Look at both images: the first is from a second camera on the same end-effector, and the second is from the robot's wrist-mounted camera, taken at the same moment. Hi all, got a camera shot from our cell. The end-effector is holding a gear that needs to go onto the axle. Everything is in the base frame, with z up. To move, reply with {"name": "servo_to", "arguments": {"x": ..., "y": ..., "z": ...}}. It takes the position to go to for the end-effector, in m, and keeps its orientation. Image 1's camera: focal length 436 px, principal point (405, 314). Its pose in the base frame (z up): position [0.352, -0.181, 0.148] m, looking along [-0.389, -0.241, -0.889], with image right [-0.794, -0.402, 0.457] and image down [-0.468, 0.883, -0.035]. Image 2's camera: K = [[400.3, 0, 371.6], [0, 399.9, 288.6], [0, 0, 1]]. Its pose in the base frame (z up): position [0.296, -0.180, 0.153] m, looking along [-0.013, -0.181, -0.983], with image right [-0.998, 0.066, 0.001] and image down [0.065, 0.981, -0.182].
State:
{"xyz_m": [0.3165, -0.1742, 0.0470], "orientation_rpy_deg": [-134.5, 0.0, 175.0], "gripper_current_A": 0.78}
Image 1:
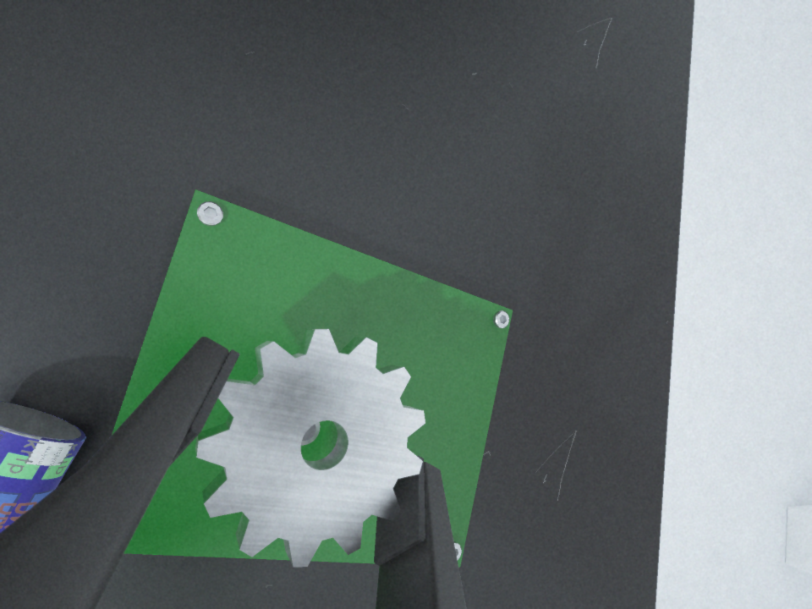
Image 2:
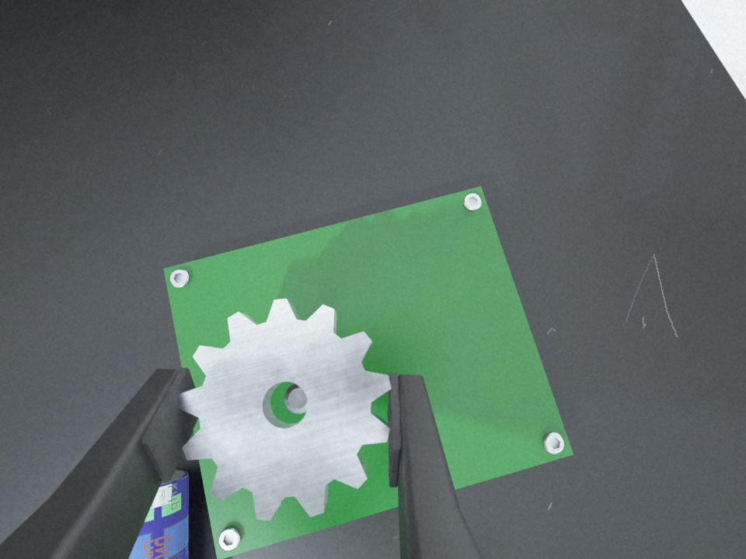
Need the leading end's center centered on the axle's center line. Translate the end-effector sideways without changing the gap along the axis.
{"name": "servo_to", "arguments": {"x": 0.3165, "y": -0.1742, "z": 0.0470}}
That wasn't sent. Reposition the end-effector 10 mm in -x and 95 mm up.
{"name": "servo_to", "arguments": {"x": 0.3065, "y": -0.1742, "z": 0.1420}}
